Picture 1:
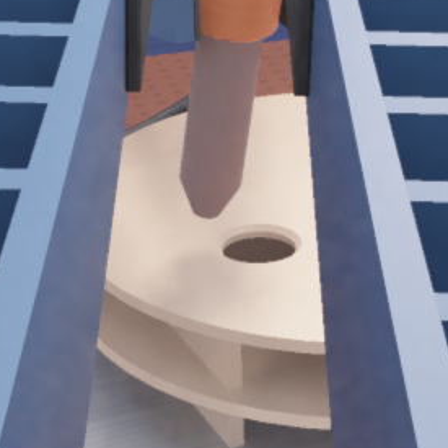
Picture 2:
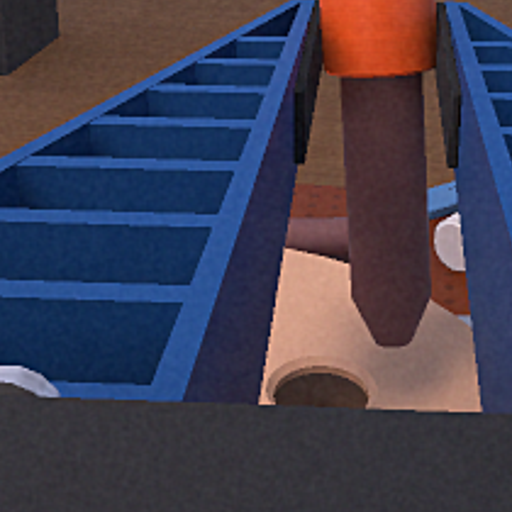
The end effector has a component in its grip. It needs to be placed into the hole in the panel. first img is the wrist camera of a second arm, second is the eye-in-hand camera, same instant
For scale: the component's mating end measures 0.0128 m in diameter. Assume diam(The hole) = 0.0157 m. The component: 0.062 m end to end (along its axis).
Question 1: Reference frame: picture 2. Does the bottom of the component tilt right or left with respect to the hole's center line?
right

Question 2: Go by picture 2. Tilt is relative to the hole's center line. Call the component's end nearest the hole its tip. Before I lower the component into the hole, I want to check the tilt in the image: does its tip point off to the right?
Yes

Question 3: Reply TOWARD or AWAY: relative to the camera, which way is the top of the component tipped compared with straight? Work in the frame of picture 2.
AWAY

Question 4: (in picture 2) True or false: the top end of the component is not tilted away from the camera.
False

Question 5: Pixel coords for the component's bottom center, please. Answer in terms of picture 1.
(206, 210)

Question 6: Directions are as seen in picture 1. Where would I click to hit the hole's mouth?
(258, 242)

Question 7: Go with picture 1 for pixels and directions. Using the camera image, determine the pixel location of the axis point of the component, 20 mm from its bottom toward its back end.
(217, 127)

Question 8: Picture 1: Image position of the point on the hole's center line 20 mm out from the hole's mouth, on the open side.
(256, 155)

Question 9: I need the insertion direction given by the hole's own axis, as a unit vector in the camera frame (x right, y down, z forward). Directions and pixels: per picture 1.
[0.04, 0.95, 0.30]

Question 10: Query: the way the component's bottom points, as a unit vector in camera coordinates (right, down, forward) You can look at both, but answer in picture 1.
[-0.10, 0.89, 0.44]

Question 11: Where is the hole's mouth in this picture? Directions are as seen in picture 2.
(321, 388)

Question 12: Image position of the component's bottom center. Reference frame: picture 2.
(393, 339)

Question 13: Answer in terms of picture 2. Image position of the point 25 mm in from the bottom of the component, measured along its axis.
(386, 189)

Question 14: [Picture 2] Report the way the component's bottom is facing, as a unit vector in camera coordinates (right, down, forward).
[0.05, 0.99, 0.16]

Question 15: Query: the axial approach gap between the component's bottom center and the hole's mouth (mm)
9.7

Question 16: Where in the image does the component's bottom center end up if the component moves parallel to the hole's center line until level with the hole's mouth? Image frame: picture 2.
(390, 390)

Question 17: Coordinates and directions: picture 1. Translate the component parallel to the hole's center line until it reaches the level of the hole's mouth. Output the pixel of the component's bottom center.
(207, 252)

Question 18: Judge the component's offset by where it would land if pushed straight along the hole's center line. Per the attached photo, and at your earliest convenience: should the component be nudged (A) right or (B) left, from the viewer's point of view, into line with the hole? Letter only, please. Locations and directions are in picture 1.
A

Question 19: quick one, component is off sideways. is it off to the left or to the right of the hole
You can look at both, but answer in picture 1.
to the left

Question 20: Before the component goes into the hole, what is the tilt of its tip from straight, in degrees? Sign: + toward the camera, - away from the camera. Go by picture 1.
-9°

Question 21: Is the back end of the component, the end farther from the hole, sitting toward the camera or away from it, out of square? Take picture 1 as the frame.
Toward the camera
